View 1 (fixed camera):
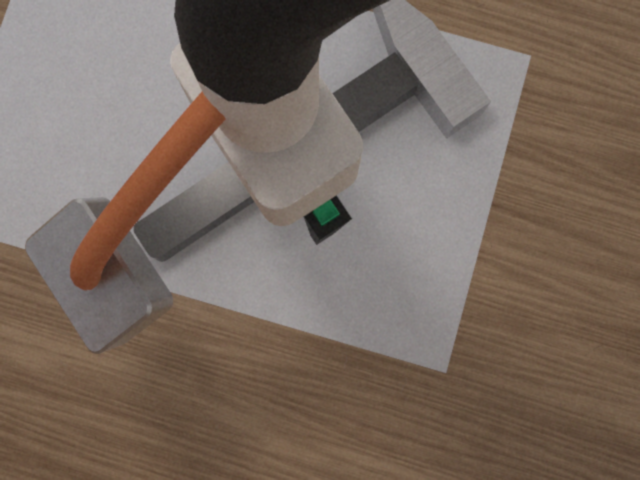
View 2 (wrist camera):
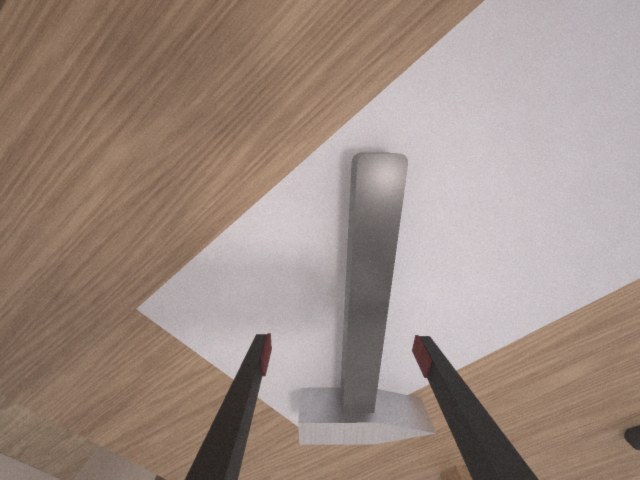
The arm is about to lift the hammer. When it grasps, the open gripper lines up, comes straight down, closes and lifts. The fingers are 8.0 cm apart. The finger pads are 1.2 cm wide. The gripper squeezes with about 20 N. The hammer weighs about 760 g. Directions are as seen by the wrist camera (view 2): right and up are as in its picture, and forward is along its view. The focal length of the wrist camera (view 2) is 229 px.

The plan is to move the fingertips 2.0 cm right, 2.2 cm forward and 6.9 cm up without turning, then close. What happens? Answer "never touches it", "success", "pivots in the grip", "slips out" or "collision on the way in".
pivots in the grip

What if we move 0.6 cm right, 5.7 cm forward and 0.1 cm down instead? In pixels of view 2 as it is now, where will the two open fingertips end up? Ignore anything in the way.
[293, 311] and [392, 312]

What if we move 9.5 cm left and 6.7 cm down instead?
[102, 460] and [245, 461]

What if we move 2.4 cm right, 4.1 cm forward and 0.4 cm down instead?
[315, 321] and [422, 323]

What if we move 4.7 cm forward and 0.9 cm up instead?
[284, 301] and [388, 303]

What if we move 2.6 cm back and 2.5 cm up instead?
[259, 311] and [436, 313]

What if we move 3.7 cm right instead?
[337, 340] and [478, 342]

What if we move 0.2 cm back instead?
[270, 342] and [414, 343]

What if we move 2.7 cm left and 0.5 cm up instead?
[223, 331] and [365, 333]
